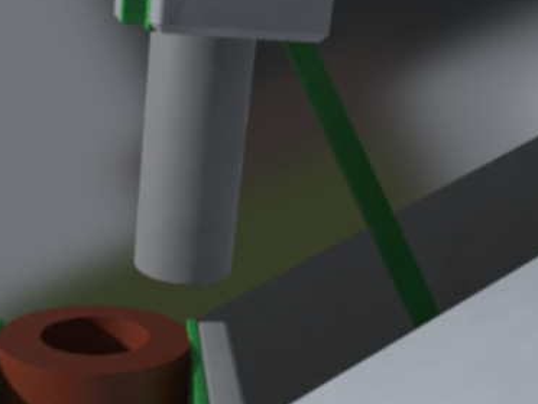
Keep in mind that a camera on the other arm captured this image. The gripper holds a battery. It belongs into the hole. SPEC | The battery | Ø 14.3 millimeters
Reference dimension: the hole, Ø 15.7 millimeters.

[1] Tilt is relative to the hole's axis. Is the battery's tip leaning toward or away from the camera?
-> It's leaning away from the camera.
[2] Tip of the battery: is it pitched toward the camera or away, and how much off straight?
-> Away, 8°
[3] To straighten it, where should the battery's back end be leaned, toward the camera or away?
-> It should be leaned away from the camera.
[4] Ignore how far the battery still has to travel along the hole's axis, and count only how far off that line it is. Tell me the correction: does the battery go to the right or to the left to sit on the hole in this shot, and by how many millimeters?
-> To the left, 12.4 millimeters
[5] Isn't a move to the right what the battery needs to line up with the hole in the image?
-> No
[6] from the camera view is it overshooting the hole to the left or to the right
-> to the right
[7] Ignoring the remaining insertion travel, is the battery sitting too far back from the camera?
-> Yes.
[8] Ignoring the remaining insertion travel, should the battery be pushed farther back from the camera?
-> No.
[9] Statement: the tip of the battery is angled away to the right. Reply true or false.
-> false
